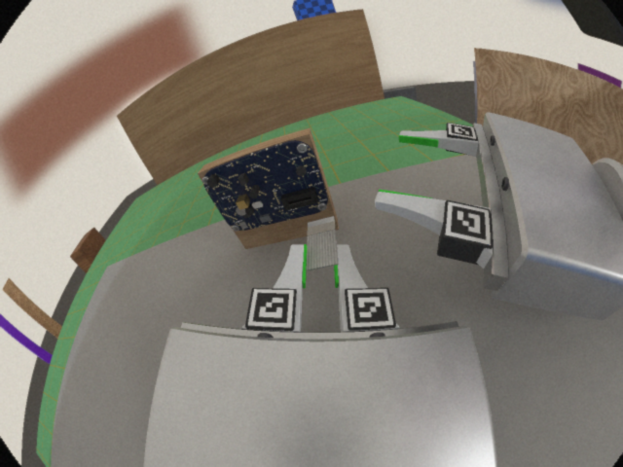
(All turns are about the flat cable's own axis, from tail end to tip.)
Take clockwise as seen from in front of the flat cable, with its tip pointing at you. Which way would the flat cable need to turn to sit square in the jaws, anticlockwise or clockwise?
Anticlockwise
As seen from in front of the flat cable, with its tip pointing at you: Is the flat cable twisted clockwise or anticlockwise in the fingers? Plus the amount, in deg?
Clockwise, 18°
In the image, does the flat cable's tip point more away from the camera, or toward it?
Away
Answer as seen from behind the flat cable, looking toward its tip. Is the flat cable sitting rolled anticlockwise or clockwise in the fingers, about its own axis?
Anticlockwise
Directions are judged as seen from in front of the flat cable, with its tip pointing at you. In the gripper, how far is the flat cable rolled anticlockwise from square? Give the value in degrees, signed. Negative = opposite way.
-18
